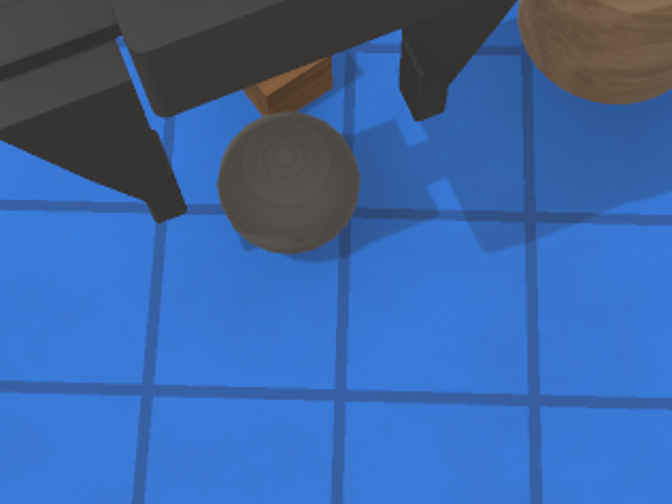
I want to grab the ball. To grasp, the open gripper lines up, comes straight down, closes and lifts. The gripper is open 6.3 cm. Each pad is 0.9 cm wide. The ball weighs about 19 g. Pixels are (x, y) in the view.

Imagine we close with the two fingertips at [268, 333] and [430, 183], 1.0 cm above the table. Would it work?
No.
